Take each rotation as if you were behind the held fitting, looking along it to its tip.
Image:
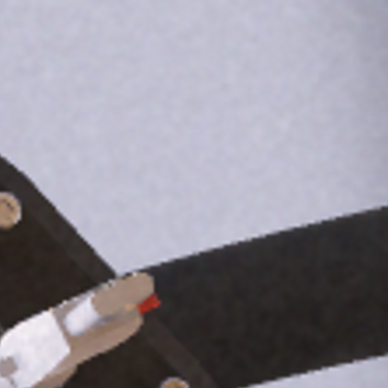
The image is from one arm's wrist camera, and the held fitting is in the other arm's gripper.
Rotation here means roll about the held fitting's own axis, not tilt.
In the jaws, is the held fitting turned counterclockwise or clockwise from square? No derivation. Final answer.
Counterclockwise

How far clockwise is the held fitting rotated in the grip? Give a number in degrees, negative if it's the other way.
-17
